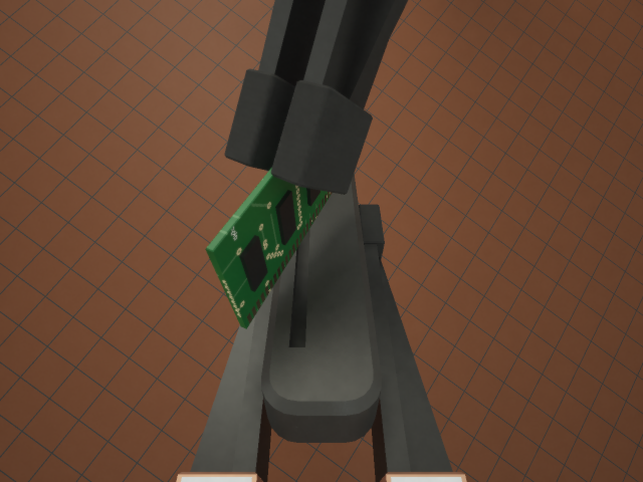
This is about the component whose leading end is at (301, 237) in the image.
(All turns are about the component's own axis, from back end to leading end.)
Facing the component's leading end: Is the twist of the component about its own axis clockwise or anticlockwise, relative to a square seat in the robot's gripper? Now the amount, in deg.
Clockwise, 10 deg

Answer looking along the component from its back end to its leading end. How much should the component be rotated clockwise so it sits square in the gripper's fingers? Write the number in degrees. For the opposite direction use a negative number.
10
